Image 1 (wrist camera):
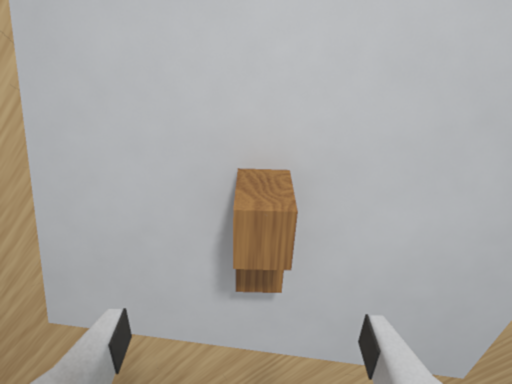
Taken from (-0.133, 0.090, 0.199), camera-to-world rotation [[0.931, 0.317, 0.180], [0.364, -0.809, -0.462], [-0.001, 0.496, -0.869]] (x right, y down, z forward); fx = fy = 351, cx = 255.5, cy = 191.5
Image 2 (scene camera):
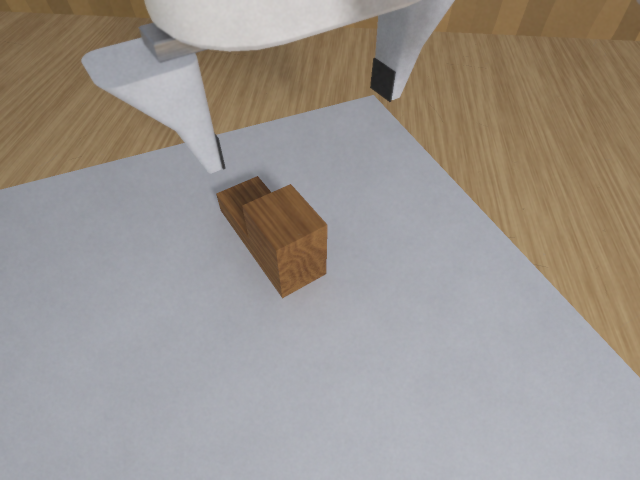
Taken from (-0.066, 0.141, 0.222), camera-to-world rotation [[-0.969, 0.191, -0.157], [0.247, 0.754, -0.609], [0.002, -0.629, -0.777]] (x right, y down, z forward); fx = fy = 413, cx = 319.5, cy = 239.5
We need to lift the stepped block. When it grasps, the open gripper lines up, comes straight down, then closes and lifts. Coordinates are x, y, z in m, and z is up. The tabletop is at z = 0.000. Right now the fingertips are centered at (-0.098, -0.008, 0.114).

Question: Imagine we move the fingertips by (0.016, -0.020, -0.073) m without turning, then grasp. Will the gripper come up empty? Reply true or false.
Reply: false

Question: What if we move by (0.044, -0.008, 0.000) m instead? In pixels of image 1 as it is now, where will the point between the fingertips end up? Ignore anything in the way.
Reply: (344, 366)

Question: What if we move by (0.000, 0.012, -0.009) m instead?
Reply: (258, 284)

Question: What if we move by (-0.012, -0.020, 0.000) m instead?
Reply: (198, 350)

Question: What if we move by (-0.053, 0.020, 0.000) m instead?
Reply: (105, 240)

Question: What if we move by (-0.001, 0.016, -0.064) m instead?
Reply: (258, 197)

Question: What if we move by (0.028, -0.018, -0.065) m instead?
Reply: (285, 261)
